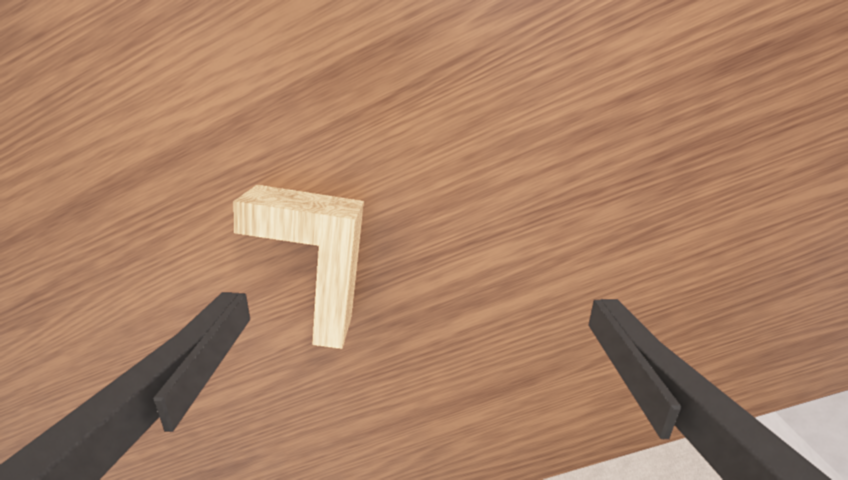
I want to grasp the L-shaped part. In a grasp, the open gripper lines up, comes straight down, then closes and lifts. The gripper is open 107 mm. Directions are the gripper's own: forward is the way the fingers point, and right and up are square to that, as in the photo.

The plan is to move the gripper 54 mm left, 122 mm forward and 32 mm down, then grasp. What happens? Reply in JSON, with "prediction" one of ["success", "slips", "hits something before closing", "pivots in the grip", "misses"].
{"prediction": "success"}

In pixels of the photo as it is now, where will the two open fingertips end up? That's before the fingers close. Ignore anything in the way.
(247, 241) and (419, 245)

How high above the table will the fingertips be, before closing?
16 mm

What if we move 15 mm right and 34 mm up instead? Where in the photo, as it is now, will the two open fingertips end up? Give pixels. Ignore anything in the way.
(284, 203) and (664, 210)

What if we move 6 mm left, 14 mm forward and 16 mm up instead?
(239, 240) and (563, 246)
